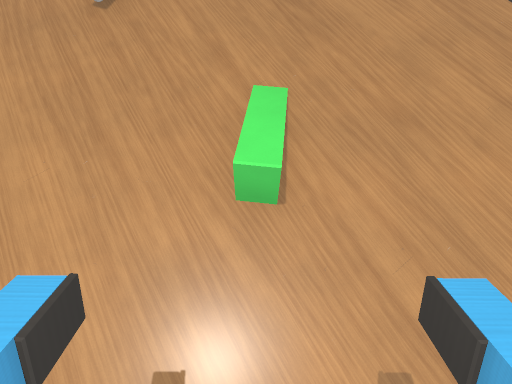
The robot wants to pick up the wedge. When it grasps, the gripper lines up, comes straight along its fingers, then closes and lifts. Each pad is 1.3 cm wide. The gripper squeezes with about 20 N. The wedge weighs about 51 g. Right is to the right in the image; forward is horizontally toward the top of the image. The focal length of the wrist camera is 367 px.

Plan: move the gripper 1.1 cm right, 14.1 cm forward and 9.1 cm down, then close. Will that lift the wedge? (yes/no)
yes

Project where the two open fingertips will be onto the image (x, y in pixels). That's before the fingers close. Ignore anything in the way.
(206, 113) and (332, 114)

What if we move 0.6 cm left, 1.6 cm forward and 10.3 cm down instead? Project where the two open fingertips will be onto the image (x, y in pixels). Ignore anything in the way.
(160, 315) and (322, 316)

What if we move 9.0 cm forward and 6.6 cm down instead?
(174, 154) and (331, 155)

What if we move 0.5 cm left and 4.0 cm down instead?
(115, 326) and (359, 327)

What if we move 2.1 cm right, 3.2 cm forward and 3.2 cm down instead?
(198, 229) and (425, 231)
